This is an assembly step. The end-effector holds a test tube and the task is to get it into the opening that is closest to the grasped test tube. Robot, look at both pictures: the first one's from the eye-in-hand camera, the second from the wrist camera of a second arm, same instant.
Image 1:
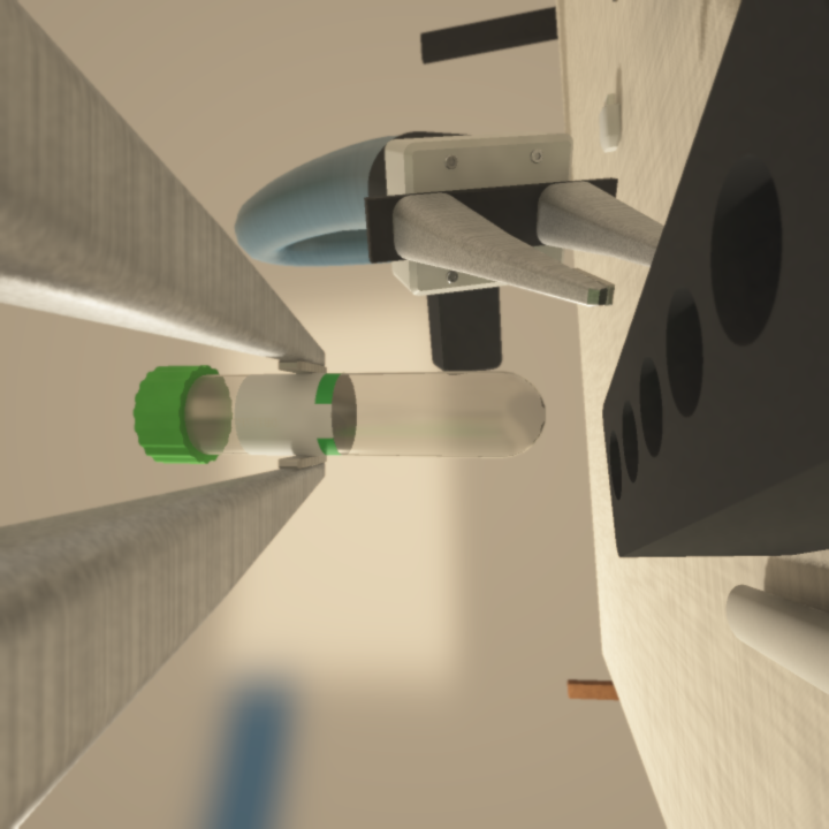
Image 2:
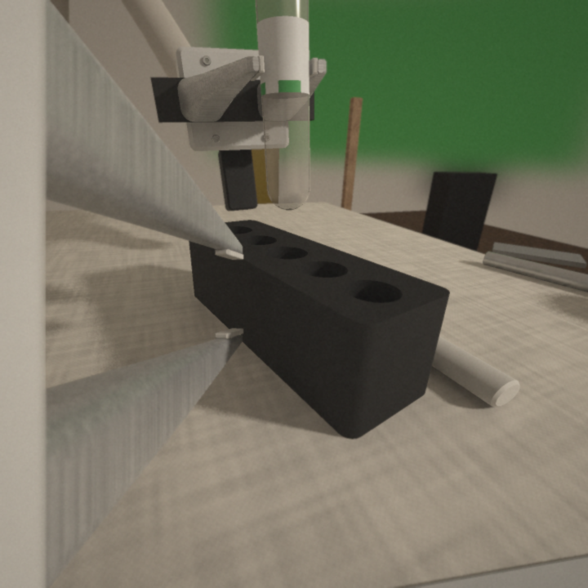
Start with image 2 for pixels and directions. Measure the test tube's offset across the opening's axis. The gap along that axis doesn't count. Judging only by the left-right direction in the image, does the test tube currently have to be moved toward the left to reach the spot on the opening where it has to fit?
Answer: Yes

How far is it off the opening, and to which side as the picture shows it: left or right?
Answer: 1 mm to the right

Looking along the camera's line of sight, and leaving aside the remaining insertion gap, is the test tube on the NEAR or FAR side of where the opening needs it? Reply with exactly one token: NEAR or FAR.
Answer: NEAR

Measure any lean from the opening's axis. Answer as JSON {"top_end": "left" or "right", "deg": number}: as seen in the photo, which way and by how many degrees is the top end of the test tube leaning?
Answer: {"top_end": "left", "deg": 4}
